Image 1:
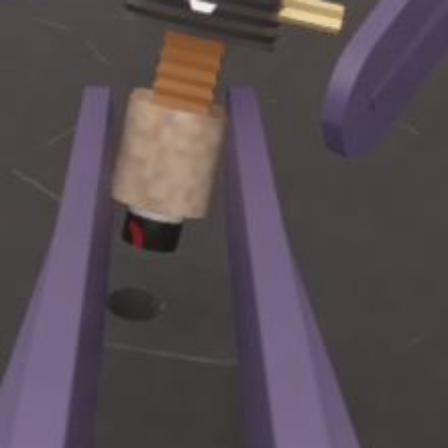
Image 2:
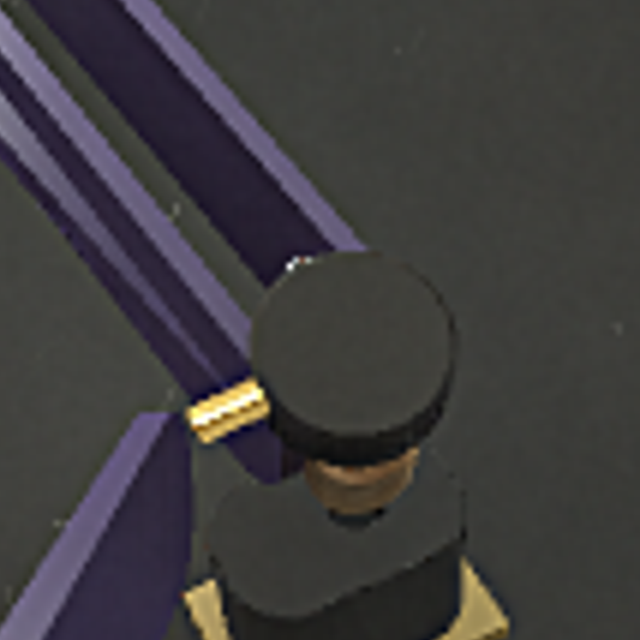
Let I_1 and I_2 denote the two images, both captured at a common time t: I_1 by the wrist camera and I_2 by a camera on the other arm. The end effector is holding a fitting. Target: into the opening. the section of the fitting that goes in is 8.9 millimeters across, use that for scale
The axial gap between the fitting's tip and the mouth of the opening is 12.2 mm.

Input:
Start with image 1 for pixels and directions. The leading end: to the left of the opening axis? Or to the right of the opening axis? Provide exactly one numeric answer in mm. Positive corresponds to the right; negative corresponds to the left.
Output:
1
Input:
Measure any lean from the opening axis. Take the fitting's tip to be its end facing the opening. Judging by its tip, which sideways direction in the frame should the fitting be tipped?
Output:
Right
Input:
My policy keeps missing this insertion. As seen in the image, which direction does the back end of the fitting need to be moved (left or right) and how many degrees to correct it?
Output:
Left, 5.8 degrees
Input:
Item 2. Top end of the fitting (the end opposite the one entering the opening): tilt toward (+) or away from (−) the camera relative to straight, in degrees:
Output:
-18.5°
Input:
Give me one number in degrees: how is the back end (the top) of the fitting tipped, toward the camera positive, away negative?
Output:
-18.5°
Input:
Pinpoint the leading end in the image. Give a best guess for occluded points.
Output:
(148, 243)
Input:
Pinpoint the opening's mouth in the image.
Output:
(134, 303)
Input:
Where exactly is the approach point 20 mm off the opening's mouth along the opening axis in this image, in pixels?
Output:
(148, 195)
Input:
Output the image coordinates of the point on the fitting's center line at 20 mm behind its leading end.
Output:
(177, 119)
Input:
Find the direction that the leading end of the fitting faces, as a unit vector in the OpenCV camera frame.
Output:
[-0.22, 0.97, 0.11]
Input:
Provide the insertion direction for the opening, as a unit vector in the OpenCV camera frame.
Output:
[-0.12, 0.90, 0.42]
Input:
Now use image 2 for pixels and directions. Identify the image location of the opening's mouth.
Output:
(356, 503)
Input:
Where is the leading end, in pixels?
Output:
(342, 453)
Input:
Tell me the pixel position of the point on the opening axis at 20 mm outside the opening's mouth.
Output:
(350, 423)
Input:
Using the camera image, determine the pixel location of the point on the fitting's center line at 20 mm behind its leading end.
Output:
(347, 408)
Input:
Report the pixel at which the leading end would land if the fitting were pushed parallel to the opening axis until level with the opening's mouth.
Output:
(346, 500)
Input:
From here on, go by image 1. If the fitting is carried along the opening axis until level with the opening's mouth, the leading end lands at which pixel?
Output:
(140, 308)
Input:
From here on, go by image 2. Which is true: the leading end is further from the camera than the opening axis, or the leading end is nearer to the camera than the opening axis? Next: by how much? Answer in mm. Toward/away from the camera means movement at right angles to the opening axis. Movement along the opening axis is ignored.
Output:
Further, 1 mm
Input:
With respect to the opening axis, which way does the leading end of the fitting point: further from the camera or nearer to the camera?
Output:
Further
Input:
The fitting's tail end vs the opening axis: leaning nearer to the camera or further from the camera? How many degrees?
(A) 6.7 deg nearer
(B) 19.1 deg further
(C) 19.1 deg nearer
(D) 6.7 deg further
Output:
C
